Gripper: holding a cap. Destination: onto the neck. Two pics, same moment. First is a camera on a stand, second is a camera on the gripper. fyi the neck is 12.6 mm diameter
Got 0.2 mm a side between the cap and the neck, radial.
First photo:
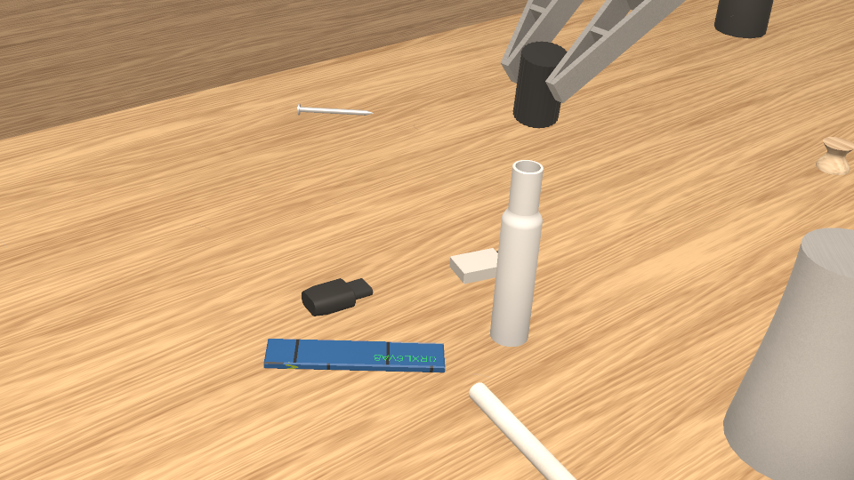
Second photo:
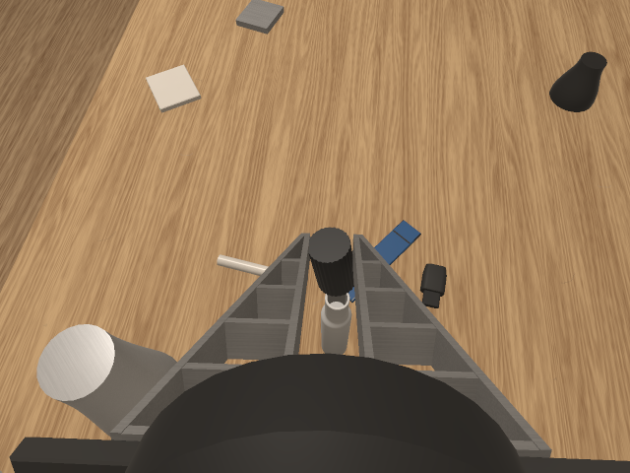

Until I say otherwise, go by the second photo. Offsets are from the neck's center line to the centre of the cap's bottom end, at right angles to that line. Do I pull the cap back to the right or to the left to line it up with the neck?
right
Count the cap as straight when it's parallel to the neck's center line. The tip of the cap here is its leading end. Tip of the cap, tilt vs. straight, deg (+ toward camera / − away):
7°
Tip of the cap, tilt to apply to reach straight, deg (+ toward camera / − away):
-7°
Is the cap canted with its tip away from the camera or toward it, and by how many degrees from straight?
Tip toward the camera, 7°
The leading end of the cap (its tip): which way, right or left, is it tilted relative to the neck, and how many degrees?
Right, 9°
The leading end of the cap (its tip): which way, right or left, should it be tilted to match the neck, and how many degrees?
Left, 9°
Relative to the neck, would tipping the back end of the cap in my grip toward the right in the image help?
Yes
